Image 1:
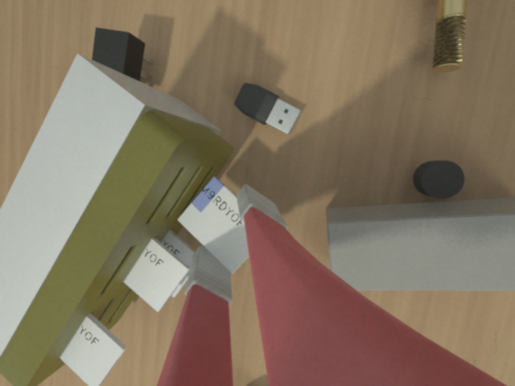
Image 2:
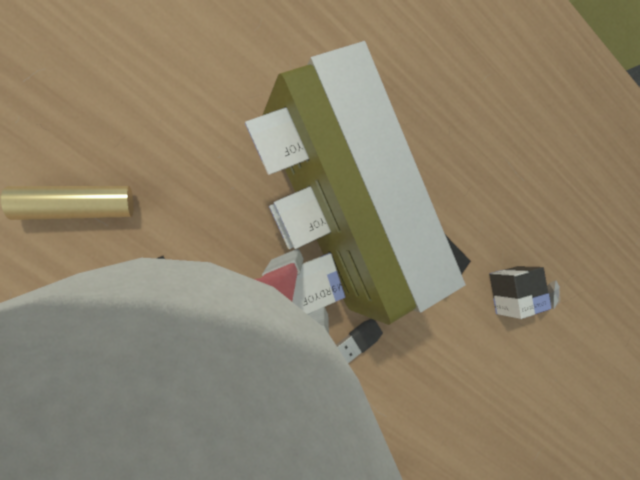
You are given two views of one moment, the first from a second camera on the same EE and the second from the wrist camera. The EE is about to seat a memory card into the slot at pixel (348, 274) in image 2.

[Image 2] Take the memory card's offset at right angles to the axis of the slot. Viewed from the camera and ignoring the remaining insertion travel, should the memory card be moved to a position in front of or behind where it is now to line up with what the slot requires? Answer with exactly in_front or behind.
in_front
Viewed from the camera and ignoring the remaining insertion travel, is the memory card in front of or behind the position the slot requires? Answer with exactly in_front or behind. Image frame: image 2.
behind
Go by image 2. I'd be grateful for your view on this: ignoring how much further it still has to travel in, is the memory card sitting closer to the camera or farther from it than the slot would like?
farther
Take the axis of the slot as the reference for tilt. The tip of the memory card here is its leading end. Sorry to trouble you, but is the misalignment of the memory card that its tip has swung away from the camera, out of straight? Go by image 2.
Yes
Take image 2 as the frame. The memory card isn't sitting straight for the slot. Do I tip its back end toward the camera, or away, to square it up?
Away
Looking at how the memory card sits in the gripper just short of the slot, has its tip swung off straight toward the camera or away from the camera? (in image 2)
Its tip has swung 2° away from the camera.
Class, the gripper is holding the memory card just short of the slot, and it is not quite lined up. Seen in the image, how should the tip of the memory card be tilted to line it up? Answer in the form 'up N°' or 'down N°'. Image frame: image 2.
up 5°
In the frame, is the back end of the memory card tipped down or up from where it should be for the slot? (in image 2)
up
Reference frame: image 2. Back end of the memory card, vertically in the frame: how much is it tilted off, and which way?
5°, up
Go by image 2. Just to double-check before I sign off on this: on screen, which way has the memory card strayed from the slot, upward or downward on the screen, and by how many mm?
Upward, 2.0 mm
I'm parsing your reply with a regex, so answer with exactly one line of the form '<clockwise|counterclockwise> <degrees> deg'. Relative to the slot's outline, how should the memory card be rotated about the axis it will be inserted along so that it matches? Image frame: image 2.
counterclockwise 4 deg
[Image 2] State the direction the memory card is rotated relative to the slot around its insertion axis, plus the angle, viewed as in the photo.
clockwise, 4°
